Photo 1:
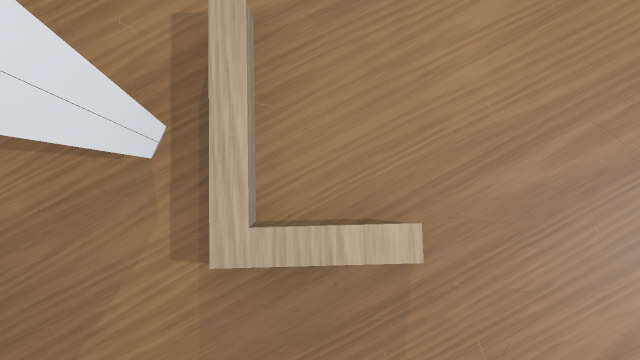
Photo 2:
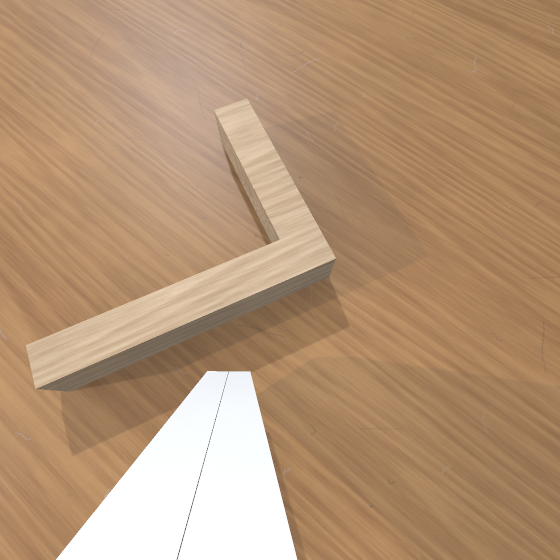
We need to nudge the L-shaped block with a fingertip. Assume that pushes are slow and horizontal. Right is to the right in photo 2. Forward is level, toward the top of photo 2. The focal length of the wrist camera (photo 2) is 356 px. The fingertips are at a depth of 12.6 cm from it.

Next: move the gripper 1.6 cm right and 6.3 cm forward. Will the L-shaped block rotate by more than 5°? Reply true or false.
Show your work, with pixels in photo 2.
The push goes from (230, 386) to (277, 227).
In photo 2, it goes mostly up.
The center of mass is at (222, 253).
The push's line passes right of the center of mass.
Pushing up, right of the center of mass, turns it counterclockwise.
Answer: true

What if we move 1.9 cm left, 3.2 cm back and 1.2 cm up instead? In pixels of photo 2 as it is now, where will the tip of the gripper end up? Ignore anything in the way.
(155, 497)
